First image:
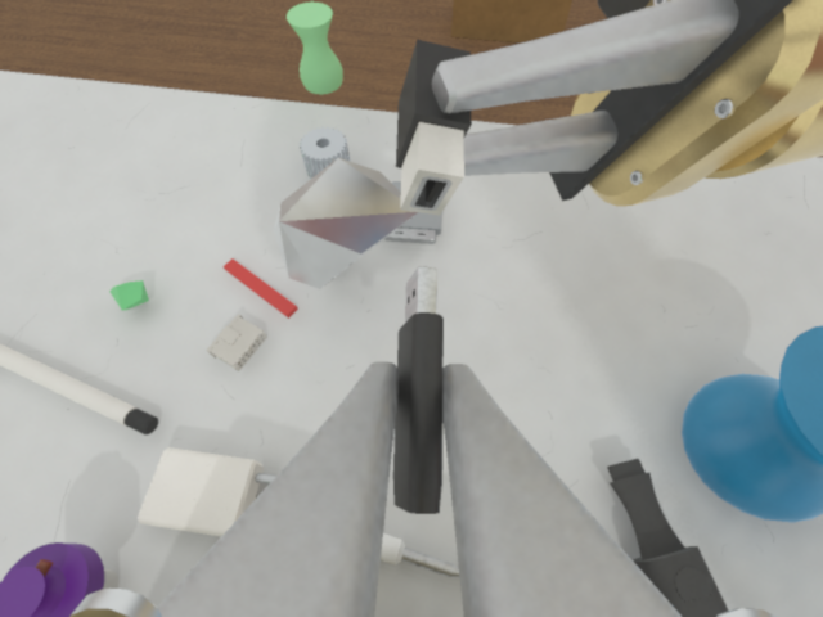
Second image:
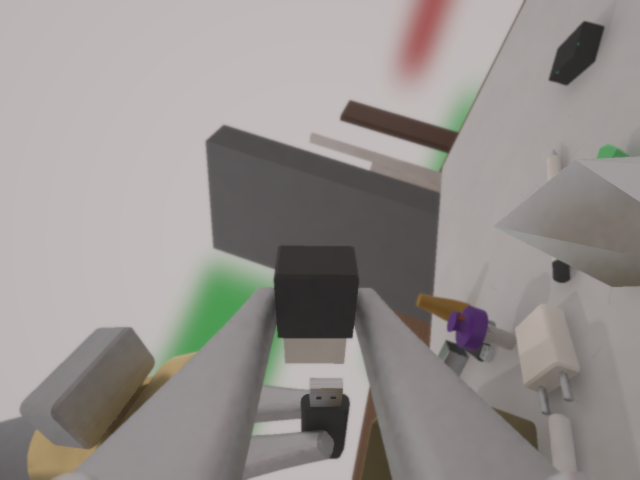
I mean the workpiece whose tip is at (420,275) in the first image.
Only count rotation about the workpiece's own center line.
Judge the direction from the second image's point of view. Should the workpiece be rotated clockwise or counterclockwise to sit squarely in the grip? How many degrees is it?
clockwise, 15°
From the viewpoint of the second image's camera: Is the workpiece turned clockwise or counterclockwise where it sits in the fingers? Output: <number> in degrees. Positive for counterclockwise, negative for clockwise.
15
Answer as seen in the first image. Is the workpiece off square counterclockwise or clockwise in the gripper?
clockwise
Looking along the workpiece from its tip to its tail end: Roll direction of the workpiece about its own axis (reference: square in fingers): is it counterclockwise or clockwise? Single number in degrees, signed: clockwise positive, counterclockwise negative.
-15
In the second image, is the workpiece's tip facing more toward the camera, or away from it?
toward
